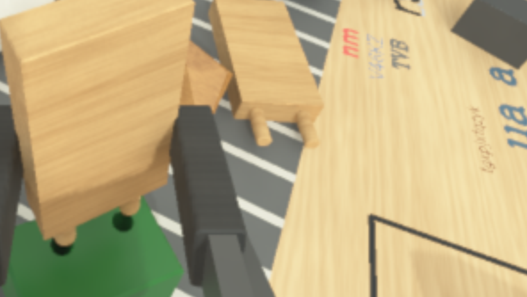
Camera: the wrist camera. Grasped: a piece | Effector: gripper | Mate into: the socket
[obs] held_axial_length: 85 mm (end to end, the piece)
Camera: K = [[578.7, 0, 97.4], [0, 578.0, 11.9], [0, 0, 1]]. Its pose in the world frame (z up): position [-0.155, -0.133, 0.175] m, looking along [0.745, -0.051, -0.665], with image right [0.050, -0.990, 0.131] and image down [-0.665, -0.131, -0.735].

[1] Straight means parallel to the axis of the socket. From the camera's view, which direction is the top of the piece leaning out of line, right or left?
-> Left
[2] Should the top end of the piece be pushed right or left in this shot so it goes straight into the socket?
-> Right.
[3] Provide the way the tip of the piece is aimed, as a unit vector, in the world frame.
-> [0.02, -0.13, -0.99]
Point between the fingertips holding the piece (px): [97, 129]
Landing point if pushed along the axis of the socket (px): [92, 239]
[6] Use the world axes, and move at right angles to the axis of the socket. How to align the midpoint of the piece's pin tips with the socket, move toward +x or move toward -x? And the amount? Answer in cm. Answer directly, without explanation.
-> +x, 0.2 cm
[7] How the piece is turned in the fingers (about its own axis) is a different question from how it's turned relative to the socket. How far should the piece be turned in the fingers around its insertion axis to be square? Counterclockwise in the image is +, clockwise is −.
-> -26°
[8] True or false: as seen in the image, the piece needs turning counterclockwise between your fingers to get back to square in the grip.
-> False
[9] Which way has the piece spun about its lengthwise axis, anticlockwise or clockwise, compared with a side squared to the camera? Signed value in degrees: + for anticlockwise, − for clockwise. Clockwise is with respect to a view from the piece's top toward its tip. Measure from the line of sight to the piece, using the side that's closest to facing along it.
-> 26
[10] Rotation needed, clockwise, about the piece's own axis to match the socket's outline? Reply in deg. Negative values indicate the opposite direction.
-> 1
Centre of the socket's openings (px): [93, 232]
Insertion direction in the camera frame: [-0.13, 0.73, 0.67]
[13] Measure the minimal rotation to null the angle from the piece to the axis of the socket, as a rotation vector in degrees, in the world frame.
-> [7, 1, 0]
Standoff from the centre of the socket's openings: 1.2 cm
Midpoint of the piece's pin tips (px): [97, 220]
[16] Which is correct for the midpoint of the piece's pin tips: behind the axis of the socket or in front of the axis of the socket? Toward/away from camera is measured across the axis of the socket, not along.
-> In front
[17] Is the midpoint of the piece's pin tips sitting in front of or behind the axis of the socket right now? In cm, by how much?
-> In front, 0.2 cm
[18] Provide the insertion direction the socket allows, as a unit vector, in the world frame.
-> [0.00, 0.00, -1.00]
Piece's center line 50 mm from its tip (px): [97, 118]
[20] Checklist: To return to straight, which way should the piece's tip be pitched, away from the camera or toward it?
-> The tip should be pitched 3° toward the camera.
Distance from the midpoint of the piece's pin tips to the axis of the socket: 0.2 cm
